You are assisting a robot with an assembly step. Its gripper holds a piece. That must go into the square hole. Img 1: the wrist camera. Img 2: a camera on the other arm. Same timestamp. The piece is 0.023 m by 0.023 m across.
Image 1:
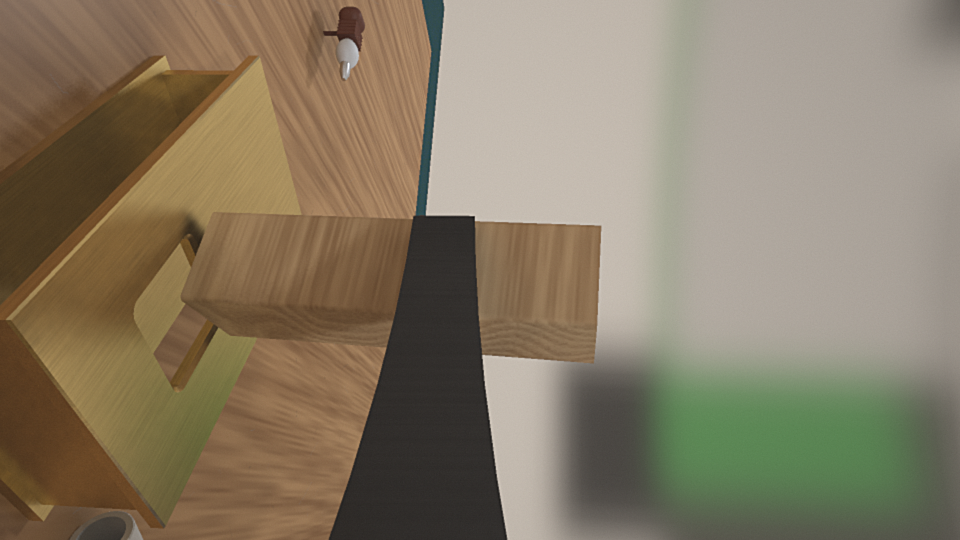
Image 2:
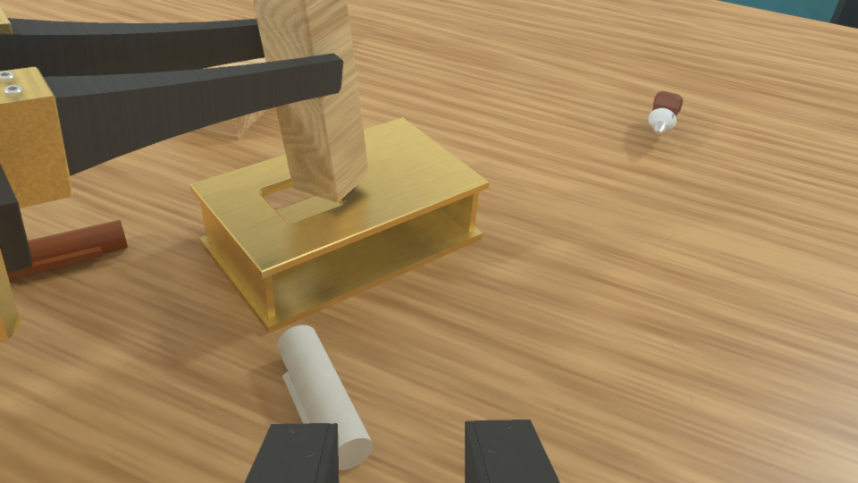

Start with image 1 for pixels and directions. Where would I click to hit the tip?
(223, 275)

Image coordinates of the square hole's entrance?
(184, 312)

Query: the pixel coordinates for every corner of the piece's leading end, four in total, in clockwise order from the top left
(213, 209), (259, 256), (232, 337), (178, 299)

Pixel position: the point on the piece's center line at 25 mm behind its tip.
(319, 281)

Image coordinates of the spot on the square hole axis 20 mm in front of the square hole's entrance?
(271, 315)

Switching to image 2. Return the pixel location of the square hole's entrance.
(302, 196)

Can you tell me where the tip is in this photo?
(331, 180)

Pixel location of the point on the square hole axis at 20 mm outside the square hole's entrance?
(299, 153)

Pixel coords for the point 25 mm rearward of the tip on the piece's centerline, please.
(322, 126)

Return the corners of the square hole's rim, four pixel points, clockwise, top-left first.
(259, 190), (313, 172), (345, 202), (289, 222)

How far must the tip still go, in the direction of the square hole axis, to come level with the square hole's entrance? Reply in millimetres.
3.3 mm

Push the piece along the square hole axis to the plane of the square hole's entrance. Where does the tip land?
(331, 186)

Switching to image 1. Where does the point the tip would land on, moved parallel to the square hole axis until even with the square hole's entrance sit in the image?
(210, 275)

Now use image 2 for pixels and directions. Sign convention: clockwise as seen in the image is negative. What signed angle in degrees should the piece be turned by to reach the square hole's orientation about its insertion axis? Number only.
-23

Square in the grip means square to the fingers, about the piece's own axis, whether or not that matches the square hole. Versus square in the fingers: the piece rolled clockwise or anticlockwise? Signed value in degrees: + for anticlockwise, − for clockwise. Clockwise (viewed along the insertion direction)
24

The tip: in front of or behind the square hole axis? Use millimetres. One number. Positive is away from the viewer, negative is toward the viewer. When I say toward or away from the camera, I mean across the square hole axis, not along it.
5.9

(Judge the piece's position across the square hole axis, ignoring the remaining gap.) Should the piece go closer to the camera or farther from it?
Closer

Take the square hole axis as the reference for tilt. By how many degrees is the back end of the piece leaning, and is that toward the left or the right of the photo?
7°, toward the left.

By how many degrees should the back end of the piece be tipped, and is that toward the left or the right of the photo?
7°, toward the right.

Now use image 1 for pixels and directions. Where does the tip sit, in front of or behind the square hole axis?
Behind
